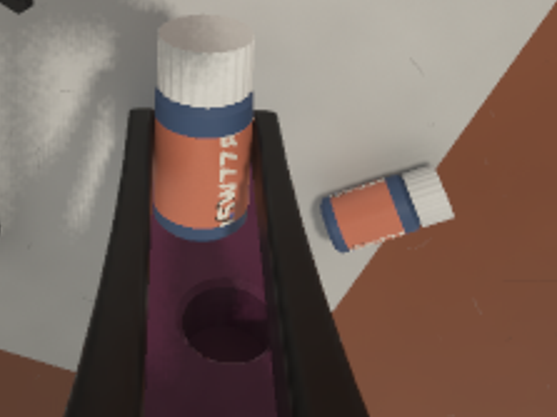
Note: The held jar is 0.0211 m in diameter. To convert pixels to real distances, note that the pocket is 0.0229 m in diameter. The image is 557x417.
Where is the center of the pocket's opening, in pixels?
(228, 318)
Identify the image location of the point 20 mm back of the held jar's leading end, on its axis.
(202, 139)
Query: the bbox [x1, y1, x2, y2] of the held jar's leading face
[162, 194, 237, 241]
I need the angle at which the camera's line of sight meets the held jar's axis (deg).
53°
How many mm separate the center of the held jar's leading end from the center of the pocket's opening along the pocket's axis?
34.9 mm
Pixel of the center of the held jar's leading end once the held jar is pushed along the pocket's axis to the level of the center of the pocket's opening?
(195, 327)
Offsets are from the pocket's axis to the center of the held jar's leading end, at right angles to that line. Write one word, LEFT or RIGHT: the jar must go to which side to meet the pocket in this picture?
RIGHT
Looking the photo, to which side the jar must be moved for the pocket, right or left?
Right
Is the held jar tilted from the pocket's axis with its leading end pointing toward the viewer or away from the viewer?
Toward
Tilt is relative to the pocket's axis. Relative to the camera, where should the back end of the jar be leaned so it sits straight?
Toward the camera
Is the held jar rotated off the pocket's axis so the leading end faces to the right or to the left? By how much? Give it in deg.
Right, 1°
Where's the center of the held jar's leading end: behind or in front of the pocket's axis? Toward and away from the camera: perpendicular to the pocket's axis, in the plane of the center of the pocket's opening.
In front
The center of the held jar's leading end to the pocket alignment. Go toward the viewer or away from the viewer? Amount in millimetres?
Away, 3.6 mm
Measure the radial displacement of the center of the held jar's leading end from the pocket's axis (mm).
8.8 mm
